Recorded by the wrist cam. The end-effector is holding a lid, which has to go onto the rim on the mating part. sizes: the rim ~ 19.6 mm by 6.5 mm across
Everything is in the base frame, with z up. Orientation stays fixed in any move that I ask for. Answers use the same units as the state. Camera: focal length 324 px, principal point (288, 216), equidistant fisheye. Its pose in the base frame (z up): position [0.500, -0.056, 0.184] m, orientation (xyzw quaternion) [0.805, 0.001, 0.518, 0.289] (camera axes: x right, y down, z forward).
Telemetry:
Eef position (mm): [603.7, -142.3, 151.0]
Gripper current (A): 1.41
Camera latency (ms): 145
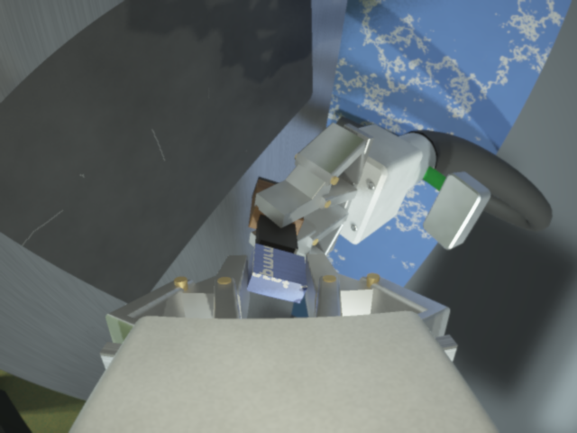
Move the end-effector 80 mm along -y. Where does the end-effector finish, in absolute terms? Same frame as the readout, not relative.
[603.7, -222.3, 151.0]
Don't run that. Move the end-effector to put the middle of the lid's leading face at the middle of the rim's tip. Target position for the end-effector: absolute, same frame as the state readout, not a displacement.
[609.6, -142.2, 147.4]
